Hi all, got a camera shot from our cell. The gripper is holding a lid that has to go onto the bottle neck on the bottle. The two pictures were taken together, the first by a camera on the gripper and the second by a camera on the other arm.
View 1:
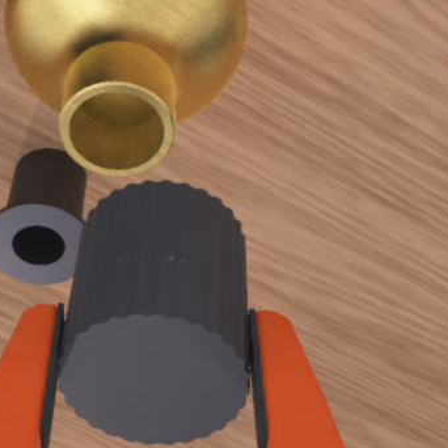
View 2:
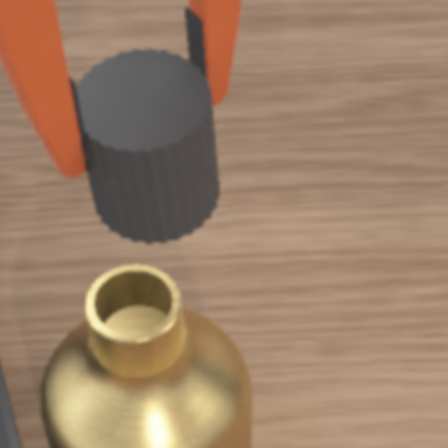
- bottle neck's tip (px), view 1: (116, 132)
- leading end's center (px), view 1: (162, 244)
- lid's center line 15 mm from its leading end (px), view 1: (157, 315)
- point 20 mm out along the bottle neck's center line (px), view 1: (110, 202)
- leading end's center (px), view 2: (156, 193)
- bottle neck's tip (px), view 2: (133, 301)
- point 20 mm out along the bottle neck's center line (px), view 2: (125, 245)
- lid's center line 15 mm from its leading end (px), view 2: (148, 143)
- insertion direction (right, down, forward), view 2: [0.00, 0.53, 0.85]
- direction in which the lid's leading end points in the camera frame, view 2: [0.03, 0.51, 0.86]
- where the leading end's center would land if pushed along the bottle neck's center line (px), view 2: (165, 282)
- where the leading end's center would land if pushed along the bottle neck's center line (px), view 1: (164, 132)
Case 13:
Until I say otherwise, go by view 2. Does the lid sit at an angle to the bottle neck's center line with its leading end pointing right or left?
right
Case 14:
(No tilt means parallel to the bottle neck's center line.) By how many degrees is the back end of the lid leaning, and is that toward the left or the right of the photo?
2°, toward the left.
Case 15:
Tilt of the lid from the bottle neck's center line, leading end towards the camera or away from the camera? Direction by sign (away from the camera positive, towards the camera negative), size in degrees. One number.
+1
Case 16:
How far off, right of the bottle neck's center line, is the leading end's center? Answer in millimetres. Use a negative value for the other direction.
+7.7
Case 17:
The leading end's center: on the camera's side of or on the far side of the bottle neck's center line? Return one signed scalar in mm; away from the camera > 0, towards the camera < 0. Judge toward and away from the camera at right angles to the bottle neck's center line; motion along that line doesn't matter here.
+4.3
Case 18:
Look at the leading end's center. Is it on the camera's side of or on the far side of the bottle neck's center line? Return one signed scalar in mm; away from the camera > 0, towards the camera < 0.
+4.3
